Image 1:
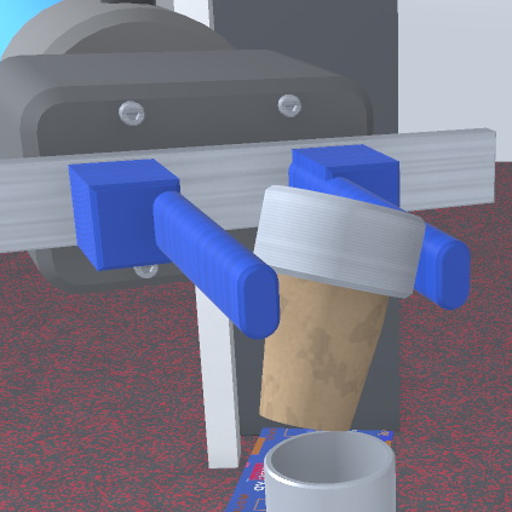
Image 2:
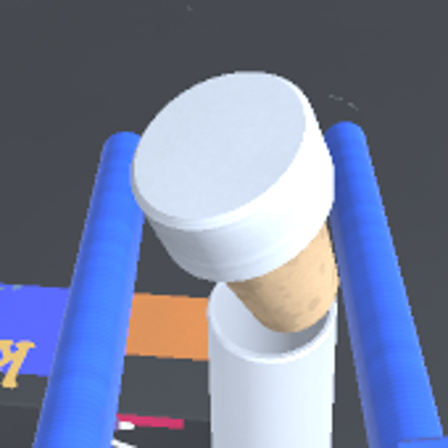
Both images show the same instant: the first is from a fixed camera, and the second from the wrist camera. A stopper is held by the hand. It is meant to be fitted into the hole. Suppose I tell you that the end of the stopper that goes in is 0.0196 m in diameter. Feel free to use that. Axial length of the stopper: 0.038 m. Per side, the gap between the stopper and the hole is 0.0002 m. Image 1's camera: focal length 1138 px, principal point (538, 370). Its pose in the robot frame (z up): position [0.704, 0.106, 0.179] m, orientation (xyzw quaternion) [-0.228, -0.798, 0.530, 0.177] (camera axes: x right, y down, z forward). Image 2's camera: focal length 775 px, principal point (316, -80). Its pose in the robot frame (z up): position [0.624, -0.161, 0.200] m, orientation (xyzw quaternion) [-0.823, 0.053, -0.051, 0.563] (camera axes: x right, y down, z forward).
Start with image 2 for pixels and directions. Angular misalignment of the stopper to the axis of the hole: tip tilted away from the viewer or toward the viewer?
away
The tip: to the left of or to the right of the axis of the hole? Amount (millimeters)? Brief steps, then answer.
Tip at (293, 286), hole at (272, 303)
Gap along the axis ≈ 6.4 mm
Pushed straight in, it lands at (292, 314)
Its miss has a component of 20.6 px to the right
Scale that way ≈ 5.8 px/mm
Offset = 20.6 / 5.8 = 3.6 mm
Answer: right, 3.6 mm
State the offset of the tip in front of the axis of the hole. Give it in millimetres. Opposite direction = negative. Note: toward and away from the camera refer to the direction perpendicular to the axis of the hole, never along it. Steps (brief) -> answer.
Image 2: tip at (293, 286), hole at (272, 303)
Image 1: tip at (304, 421), hole at (330, 456)
Let g be the gap along the axis, d the offset away from image 2's camera, and s the offset to the right in image 2
s ≈ 3.6 mm
In image 2 it looks 2.6 mm out along the axis: 0.68 g + 0.74 d - 0.01 s = 2.6
In image 1 it looks 6.3 mm out along the axis: 0.9 g - 0.43 d - 0.13 s = 6.3
Solving: g = 6.4 mm, d = -2.3 mm
Answer: 2.3
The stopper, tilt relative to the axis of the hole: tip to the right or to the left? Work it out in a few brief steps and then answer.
Tip at (293, 286)
30 mm back along its center line: (237, 175)
If it were straight, that would be at (296, 138)
The difference has a component of 57.5 px to the left
At about 6.64 px/mm, that's 57.5 / 6.64 = 8.7 mm
Its tail end leans asin(8.7 / 30) = 17° that way, so its tip points to the right
Answer: right
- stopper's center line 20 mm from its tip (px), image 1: (327, 307)
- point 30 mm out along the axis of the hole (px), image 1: (324, 292)
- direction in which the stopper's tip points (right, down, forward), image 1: [-0.20, 0.98, 0.06]
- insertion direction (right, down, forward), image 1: [-0.04, 0.93, 0.38]
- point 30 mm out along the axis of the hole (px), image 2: (273, 162)
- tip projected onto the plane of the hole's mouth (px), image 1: (306, 454)
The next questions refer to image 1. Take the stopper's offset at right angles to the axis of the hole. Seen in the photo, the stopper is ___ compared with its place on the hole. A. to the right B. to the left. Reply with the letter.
B
